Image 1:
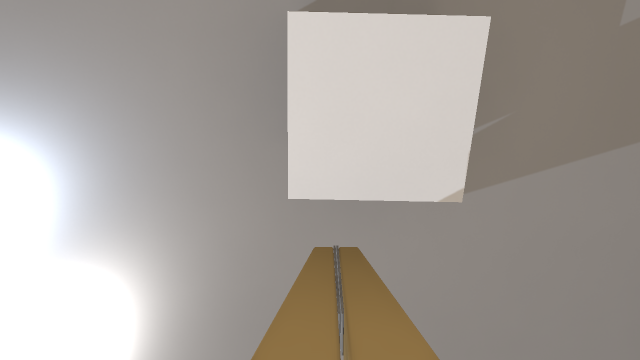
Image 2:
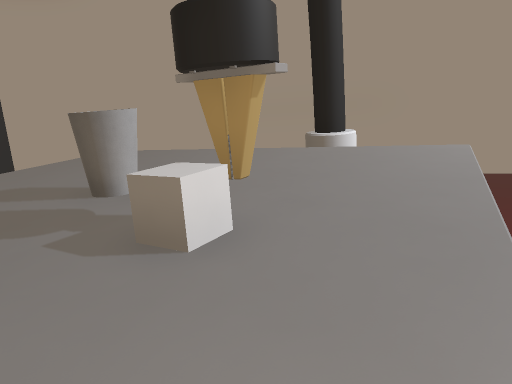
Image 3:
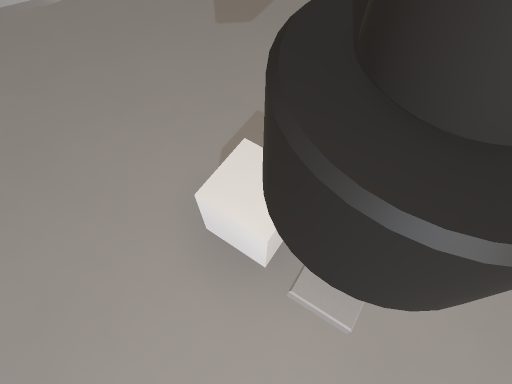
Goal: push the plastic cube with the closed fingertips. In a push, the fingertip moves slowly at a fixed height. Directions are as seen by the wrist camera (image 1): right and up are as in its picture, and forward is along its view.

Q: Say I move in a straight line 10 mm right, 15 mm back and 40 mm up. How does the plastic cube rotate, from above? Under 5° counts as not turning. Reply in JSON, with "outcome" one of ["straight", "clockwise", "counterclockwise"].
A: {"outcome": "straight"}

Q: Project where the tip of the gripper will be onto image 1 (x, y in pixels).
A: (372, 136)

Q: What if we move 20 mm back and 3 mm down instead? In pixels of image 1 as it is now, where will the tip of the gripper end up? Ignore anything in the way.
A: (338, 286)

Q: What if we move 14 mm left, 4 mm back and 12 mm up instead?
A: (290, 227)
